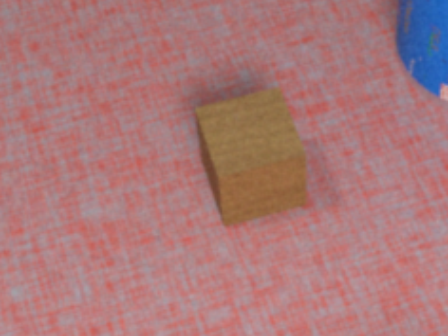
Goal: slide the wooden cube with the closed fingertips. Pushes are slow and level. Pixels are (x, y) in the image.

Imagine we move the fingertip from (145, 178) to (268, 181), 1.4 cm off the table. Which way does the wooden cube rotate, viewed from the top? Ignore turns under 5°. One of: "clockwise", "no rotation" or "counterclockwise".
counterclockwise
